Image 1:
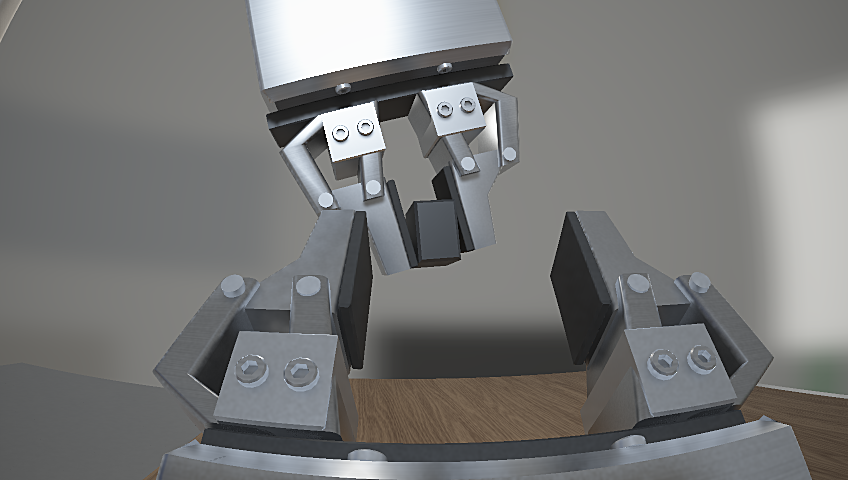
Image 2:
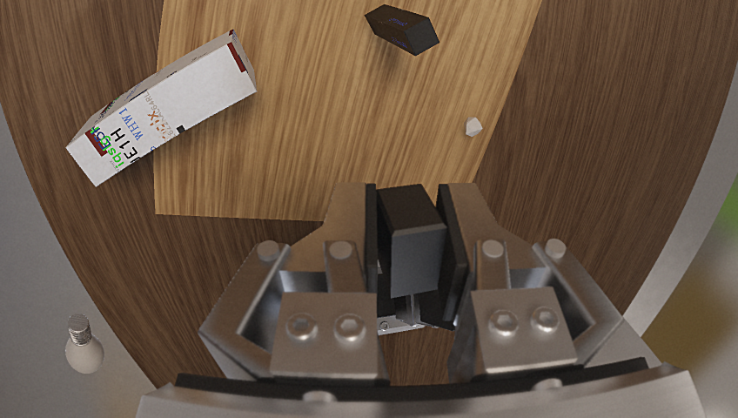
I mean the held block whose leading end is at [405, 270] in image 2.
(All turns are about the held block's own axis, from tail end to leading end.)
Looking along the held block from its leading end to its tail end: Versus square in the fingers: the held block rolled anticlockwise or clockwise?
clockwise
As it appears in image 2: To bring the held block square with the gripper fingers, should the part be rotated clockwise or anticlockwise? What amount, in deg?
12 degrees clockwise
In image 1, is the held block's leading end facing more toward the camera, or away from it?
toward
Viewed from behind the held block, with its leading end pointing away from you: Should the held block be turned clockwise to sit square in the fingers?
yes
